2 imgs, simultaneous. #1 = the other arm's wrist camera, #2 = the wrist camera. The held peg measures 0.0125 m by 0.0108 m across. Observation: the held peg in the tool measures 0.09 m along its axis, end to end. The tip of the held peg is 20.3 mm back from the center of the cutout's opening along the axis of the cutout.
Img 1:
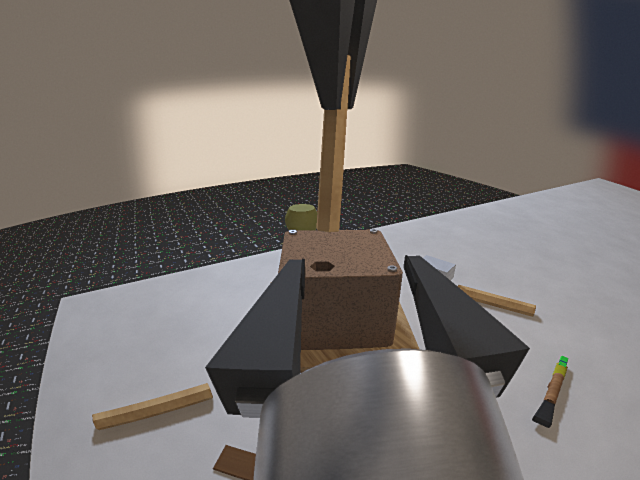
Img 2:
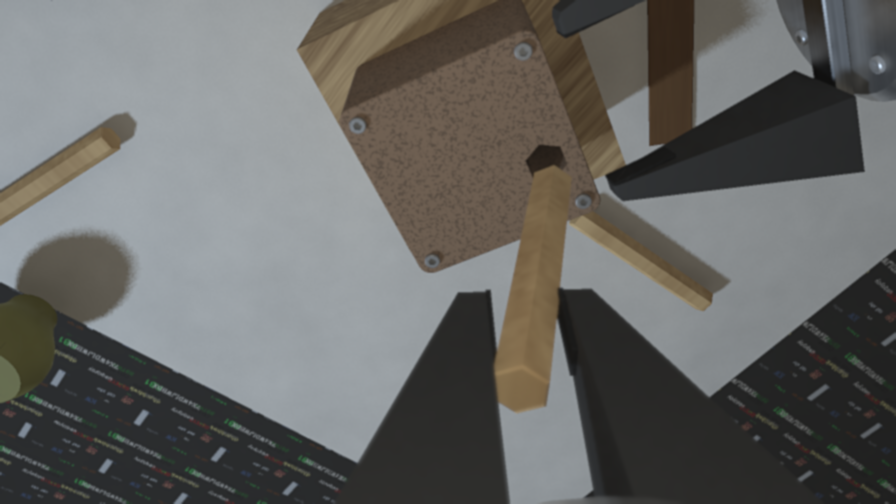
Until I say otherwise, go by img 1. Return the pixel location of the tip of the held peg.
(327, 230)
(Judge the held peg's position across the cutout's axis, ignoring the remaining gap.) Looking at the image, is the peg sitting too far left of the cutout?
No
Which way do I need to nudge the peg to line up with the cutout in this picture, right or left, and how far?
Left, 2.6 mm
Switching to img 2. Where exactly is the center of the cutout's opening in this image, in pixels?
(546, 162)
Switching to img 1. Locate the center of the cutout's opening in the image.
(322, 266)
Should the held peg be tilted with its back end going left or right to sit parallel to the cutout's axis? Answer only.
left
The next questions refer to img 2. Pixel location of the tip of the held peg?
(551, 183)
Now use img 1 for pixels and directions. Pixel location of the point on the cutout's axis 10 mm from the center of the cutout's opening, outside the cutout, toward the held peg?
(322, 249)
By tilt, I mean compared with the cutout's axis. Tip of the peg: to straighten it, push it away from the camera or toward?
Away
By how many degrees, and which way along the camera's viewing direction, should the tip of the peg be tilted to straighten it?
11° away from the camera
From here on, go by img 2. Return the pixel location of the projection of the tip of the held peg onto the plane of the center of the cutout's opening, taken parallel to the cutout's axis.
(543, 155)
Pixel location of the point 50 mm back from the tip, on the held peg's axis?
(537, 277)
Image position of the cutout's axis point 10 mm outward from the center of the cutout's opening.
(550, 175)
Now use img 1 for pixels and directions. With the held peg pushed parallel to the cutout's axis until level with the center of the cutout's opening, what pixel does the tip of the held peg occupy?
(327, 266)
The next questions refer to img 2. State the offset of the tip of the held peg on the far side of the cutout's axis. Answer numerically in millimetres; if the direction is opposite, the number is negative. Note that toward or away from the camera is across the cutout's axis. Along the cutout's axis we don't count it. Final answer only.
-2.6
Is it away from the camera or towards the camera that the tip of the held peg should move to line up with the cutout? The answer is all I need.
away
